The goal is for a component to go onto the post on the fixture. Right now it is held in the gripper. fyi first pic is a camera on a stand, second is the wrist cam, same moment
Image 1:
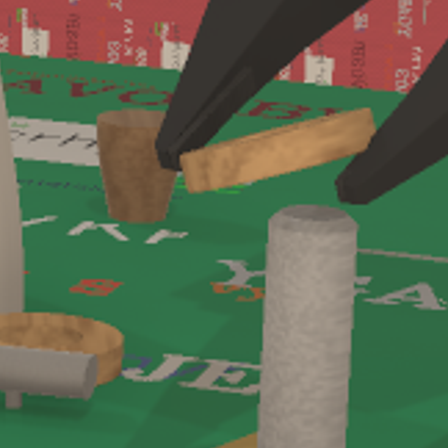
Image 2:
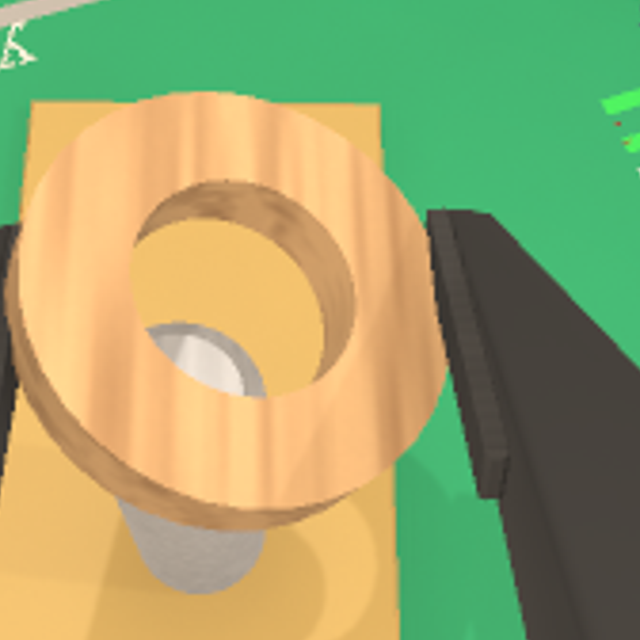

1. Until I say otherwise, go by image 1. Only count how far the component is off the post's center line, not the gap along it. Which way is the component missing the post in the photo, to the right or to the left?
It's missing it to the left.

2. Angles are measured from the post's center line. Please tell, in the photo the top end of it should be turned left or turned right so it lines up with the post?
right

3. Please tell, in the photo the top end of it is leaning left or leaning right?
left

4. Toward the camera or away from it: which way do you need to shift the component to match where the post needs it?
Away

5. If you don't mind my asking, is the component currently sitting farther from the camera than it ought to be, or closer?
closer

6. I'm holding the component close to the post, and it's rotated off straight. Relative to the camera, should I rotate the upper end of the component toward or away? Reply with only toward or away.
toward

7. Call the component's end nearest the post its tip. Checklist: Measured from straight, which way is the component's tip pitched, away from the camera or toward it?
The tip is pitched 9.5° toward the camera.
